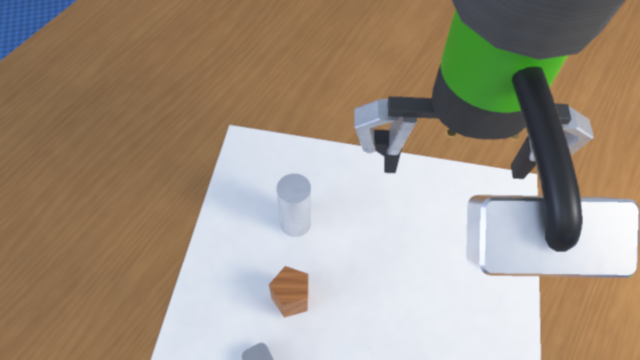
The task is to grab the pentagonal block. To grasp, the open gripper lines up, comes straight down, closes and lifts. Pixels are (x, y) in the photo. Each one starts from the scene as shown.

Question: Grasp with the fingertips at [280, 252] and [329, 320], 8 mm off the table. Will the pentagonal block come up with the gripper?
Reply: No.

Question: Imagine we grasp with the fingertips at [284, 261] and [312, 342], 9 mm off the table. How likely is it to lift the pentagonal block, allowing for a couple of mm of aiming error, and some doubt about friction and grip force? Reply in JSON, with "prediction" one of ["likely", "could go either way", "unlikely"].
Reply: {"prediction": "likely"}

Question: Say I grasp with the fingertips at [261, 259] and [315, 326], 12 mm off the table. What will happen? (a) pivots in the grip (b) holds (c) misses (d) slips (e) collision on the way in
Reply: b

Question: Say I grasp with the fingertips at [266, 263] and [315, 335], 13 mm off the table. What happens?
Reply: It's held firmly, and lifts cleanly.

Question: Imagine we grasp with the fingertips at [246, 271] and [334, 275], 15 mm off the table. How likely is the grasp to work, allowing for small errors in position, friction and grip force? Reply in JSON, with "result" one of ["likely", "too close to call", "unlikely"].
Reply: {"result": "too close to call"}

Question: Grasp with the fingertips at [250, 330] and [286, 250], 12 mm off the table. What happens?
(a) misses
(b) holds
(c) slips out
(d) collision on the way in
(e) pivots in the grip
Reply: d
